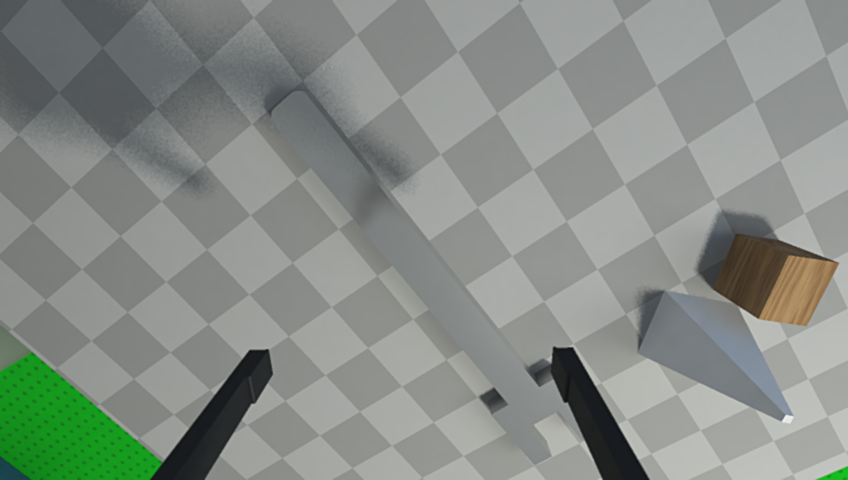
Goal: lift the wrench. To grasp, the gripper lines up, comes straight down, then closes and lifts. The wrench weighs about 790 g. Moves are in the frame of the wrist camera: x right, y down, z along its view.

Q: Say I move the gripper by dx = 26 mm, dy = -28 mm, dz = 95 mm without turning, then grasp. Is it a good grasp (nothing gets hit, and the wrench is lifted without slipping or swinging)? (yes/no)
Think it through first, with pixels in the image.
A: Open fingertips: [376, 264] and [542, 262]
Their height above the table: 8 mm
Way in: clear.
The fingers overlap it by 5 mm from their tips.
Width at the pads: 32 mm
Once gripped, the pads press on it about 30° from head-on.
Weight: about 790 g
Center of mass: [457, 309], 37 mm horizontally from the middle of where it's gripped
That's more twist than the pads can resist.
Answer: no

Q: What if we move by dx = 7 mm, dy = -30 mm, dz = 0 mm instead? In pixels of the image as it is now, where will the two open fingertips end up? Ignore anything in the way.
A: [292, 277] and [573, 273]

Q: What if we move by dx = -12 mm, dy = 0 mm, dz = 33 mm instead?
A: [273, 338] and [498, 336]
